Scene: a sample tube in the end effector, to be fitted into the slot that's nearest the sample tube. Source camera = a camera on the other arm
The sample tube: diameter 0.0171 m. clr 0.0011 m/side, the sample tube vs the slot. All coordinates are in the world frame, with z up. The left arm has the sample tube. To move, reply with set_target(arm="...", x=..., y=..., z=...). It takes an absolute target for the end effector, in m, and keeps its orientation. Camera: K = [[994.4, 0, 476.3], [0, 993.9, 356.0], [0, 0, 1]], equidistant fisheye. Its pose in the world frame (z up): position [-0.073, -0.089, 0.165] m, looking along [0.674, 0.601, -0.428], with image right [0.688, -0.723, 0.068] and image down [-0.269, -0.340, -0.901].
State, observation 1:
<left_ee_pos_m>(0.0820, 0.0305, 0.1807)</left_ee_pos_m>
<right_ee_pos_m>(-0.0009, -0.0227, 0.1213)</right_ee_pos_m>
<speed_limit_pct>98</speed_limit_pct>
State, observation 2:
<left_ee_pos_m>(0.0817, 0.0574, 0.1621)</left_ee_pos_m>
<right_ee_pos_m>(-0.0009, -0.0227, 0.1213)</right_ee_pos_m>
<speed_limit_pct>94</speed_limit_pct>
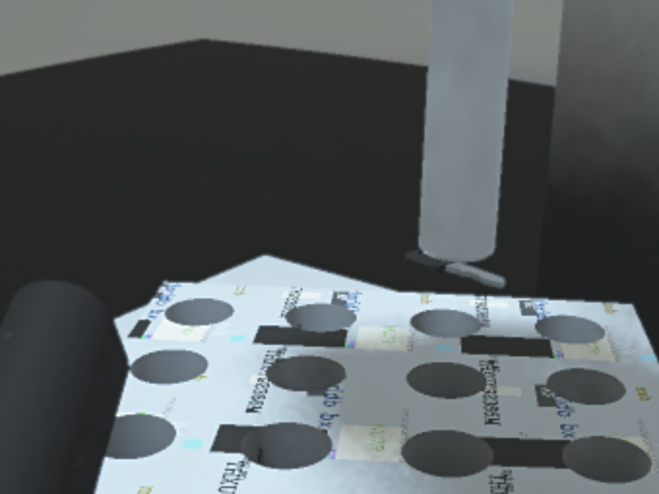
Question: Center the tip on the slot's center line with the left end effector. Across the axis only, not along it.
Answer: set_target(arm="left", x=0.0814, y=0.0577, z=0.1621)
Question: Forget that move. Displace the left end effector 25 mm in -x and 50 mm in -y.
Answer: set_target(arm="left", x=0.0567, y=0.0074, z=0.1621)
